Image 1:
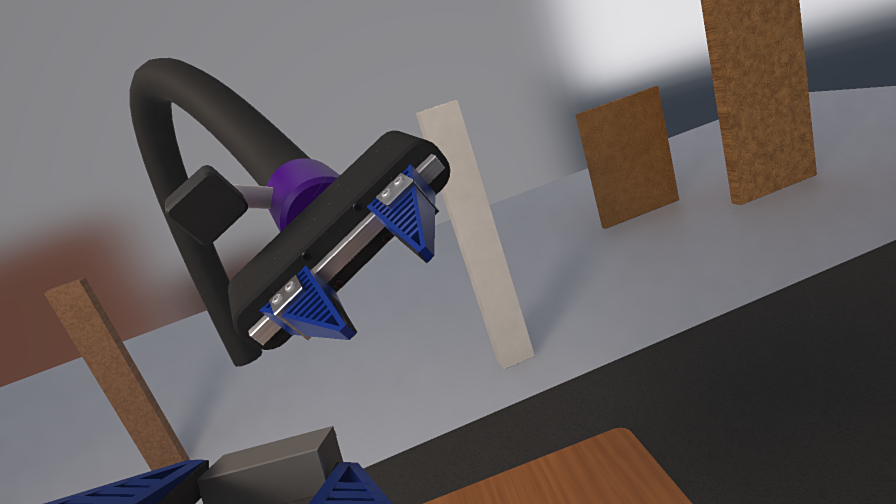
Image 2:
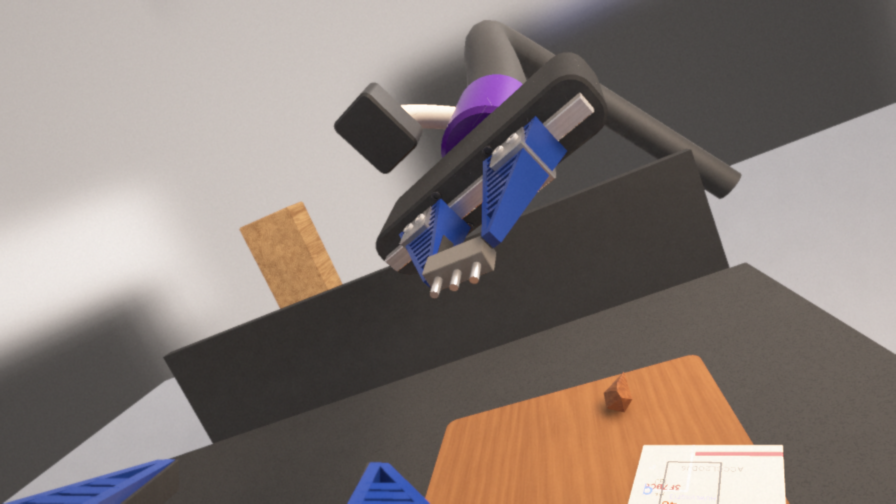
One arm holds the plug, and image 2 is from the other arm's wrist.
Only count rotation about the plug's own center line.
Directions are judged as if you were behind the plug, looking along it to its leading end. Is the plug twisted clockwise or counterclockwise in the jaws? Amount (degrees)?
counterclockwise, 16°

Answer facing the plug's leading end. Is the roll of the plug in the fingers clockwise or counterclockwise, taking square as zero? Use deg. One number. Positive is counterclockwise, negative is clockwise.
-16

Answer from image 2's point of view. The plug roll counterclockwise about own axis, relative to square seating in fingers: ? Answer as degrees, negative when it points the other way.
-16

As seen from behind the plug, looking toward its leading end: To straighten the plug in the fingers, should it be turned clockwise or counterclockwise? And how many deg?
clockwise, 16°
